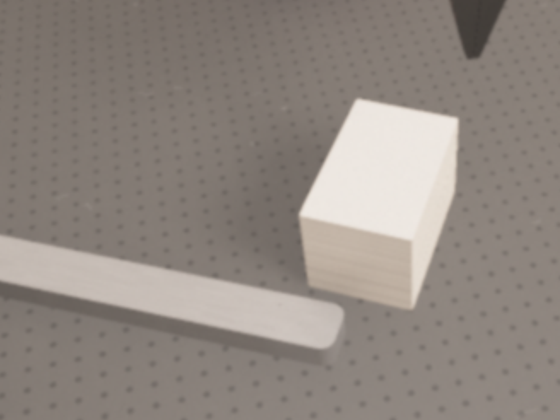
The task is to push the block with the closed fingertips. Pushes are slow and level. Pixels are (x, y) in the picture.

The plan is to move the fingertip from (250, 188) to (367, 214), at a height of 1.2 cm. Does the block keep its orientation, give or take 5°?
Yes
